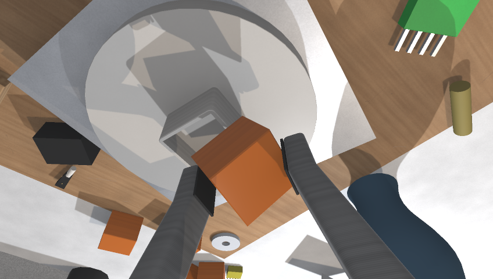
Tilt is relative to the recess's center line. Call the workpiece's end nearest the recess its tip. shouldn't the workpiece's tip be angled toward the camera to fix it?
yes
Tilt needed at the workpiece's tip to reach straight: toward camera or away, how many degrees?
Toward, 26°
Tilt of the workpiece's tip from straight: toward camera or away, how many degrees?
Away, 26°
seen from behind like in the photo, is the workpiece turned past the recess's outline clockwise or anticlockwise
clockwise
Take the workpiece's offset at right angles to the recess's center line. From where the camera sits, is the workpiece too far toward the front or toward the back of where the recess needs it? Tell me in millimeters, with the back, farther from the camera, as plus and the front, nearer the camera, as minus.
-6.0 mm
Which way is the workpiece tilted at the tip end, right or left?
Left
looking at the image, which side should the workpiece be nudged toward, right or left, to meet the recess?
left
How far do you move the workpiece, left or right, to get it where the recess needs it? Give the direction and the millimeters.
14.8 mm left
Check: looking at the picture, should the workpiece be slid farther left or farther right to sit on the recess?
Farther left
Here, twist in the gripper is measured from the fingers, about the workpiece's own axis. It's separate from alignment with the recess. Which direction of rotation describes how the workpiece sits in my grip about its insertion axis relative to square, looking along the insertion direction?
Counterclockwise
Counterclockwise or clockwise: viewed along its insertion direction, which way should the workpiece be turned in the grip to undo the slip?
It should be turned clockwise in the grip.
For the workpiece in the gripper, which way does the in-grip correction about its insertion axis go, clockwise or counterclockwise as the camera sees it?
clockwise
